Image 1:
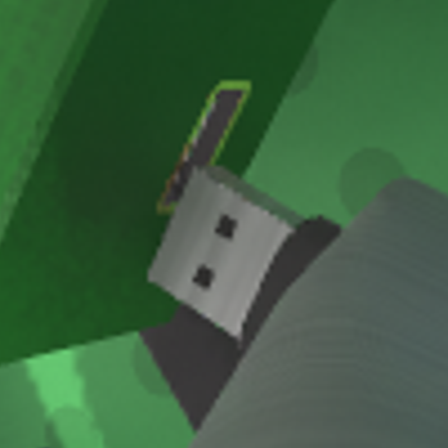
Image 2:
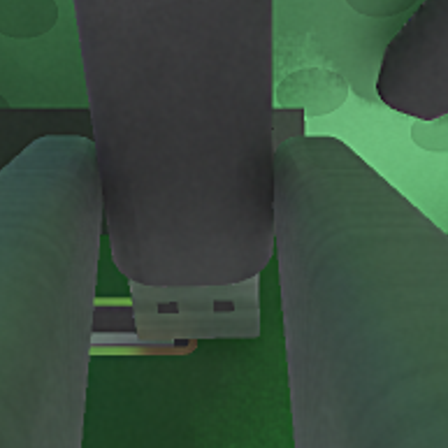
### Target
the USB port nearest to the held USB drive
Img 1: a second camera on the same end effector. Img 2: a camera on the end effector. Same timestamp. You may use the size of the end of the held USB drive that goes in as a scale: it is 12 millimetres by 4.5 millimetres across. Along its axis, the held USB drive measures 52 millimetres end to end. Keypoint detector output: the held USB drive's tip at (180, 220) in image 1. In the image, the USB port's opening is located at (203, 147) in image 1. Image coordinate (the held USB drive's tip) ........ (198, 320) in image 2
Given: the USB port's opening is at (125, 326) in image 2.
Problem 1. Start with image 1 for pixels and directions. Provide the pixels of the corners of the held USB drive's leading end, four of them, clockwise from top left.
(192, 165), (217, 163), (169, 272), (144, 277)

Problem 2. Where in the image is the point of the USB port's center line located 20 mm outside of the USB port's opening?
(372, 262)

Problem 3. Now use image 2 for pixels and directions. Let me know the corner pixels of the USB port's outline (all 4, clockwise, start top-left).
(63, 305), (188, 305), (188, 347), (61, 347)

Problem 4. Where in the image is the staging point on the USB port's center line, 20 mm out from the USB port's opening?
(118, 201)

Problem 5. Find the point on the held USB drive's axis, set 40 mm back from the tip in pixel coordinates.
(175, 31)

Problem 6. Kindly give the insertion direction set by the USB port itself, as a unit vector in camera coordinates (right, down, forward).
[0.00, 0.64, 0.77]

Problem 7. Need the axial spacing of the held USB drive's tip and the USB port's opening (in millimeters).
1 mm

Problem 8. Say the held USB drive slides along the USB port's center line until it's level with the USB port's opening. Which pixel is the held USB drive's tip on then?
(198, 328)

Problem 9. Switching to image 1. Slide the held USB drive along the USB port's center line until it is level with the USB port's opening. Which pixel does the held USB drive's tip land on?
(169, 212)

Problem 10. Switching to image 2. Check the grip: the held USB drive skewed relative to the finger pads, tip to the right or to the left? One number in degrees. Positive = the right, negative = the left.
3

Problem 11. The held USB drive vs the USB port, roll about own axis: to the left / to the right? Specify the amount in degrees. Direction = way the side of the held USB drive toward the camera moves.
0°

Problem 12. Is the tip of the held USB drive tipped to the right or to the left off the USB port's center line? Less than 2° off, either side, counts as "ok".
Right

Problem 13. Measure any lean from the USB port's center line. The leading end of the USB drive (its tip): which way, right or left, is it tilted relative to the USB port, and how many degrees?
Right, 3°

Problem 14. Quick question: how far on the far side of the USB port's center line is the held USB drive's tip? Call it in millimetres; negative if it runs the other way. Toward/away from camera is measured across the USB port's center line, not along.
-1
